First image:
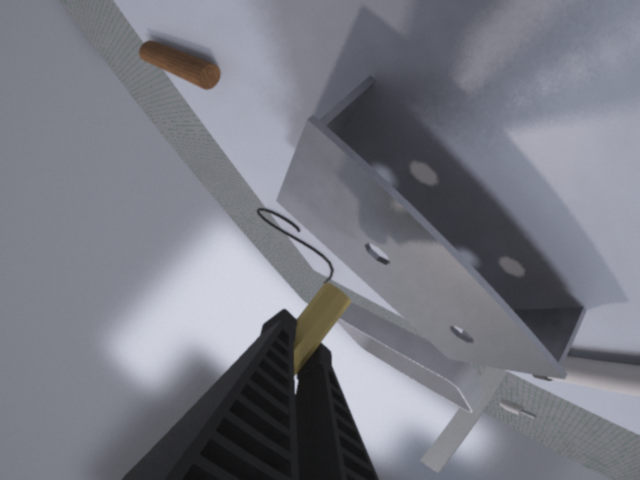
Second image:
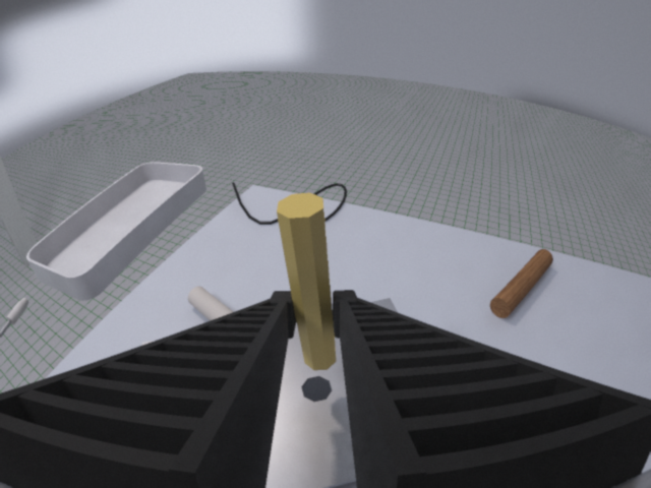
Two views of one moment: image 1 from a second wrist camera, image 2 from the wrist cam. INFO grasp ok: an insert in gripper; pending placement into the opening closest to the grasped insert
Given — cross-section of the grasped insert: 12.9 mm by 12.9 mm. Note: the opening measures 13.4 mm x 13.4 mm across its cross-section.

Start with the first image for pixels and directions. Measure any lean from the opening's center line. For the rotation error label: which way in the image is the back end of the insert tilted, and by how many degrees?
Right, 3°
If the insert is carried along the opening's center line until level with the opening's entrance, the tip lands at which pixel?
(372, 250)
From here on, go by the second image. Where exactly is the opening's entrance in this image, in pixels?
(316, 388)
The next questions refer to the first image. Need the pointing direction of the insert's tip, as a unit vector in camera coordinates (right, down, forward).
[0.60, -0.75, 0.28]
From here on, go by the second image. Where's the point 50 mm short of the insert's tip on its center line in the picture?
(307, 265)
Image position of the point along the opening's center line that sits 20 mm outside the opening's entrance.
(314, 364)
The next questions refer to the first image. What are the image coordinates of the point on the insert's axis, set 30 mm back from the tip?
(294, 348)
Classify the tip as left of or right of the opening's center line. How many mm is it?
left, 3 mm
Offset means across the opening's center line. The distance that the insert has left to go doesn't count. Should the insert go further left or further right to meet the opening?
right
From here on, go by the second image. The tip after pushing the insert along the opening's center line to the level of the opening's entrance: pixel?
(322, 387)
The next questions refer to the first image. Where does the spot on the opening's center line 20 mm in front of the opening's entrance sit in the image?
(349, 288)
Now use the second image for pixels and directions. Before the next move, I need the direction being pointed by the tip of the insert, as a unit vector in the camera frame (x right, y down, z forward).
[0.07, 0.79, 0.61]
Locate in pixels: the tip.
(320, 357)
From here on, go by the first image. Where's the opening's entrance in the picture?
(377, 254)
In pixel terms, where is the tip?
(338, 292)
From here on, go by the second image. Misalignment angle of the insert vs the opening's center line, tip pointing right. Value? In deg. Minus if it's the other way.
+3
